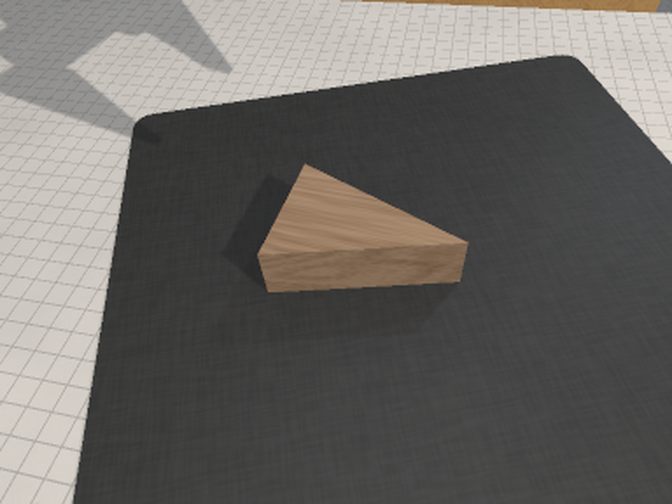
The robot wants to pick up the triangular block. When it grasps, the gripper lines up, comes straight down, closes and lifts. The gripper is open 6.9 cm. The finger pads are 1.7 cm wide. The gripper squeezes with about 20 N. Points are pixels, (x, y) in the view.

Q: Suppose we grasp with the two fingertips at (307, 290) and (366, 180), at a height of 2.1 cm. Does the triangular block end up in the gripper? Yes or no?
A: Yes
